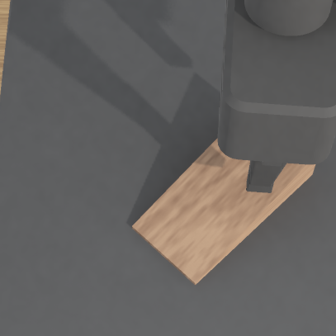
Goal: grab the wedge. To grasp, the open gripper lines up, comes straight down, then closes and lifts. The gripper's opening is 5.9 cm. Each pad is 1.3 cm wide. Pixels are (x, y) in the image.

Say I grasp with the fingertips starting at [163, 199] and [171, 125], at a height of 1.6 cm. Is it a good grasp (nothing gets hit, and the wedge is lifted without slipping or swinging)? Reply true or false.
false
